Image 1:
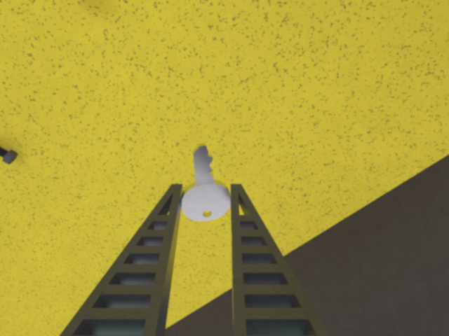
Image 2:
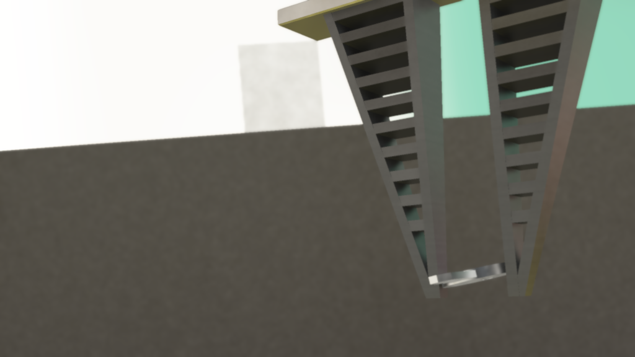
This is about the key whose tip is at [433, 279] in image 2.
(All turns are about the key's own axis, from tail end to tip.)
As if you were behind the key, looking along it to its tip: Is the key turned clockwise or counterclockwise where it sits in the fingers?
Clockwise
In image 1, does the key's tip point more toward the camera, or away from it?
Toward
